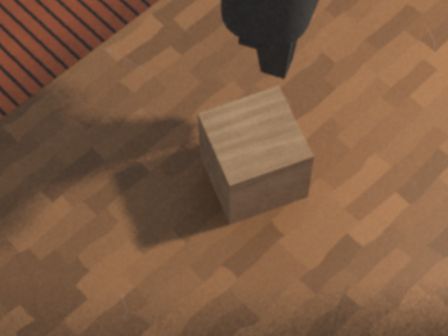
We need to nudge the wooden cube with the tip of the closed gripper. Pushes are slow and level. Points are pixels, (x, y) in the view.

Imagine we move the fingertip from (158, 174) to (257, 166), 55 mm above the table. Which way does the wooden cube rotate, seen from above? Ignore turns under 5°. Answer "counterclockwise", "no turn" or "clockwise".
counterclockwise

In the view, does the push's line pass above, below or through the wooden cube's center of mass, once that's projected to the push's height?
Below it

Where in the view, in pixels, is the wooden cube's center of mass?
(254, 156)
